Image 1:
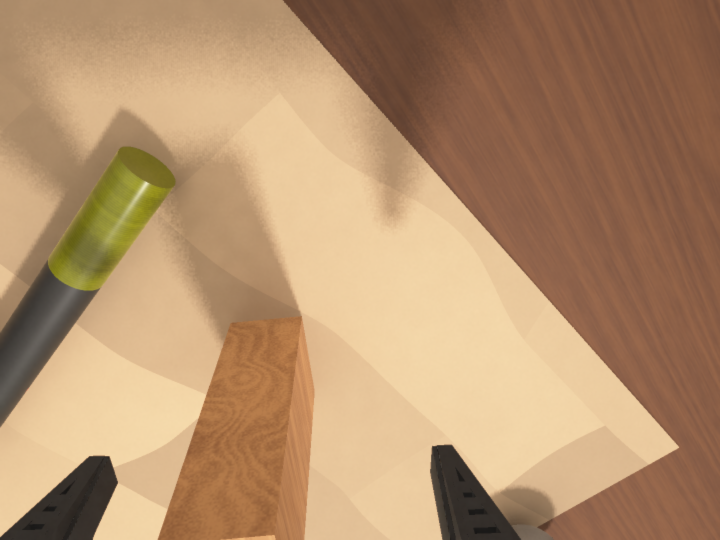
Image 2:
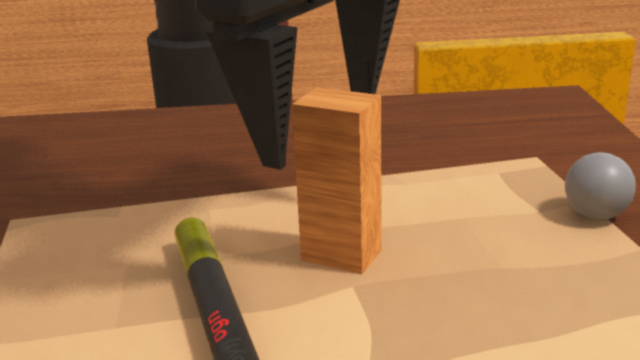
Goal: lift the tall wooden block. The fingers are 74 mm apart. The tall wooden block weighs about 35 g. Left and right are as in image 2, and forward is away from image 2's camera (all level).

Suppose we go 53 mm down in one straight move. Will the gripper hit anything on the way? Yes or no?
Yes
